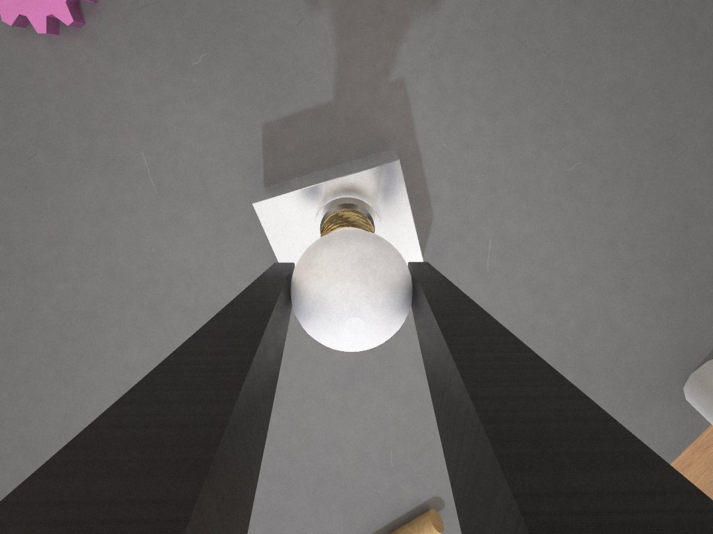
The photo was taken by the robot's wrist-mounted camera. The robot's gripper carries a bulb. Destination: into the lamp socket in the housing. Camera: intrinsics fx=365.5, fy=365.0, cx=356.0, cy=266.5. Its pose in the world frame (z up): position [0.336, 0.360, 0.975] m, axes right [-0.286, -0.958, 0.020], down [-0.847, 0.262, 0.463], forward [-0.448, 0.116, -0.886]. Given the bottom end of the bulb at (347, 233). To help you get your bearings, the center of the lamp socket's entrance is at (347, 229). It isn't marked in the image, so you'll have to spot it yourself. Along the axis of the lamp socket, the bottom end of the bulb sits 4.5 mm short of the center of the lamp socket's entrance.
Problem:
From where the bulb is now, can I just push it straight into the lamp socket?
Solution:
Yes. It's lined up and straight, so guide it straight in.
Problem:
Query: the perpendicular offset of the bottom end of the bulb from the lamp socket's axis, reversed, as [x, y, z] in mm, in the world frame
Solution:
[0.0, 0.0, 0.0]
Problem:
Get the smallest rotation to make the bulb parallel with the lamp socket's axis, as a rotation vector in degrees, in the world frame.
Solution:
[-2, 0, 0]
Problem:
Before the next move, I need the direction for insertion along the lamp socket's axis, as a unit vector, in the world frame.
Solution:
[0.00, 0.00, -1.00]
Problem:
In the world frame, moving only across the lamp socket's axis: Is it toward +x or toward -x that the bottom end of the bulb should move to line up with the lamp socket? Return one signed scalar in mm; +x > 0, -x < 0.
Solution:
0.0
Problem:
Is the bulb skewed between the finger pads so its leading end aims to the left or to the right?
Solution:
left
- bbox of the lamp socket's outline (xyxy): [320, 203, 374, 254]
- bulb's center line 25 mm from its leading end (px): (349, 255)
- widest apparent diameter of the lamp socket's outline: 55 px
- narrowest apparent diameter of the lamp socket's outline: 51 px
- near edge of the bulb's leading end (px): (347, 209)
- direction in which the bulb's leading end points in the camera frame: [-0.05, -0.45, 0.89]
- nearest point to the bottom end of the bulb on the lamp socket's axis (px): (347, 233)
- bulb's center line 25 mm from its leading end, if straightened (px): (347, 255)
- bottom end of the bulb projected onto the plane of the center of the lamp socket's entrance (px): (347, 229)
